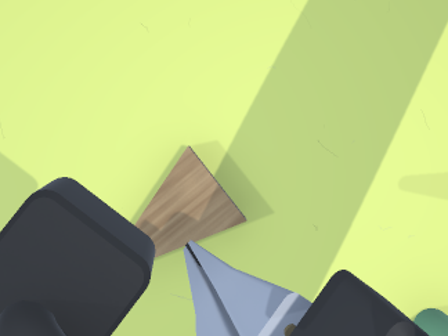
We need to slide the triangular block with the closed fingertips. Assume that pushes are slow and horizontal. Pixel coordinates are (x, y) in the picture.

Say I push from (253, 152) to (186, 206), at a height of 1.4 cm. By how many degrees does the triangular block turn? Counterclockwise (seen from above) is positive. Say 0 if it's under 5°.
0
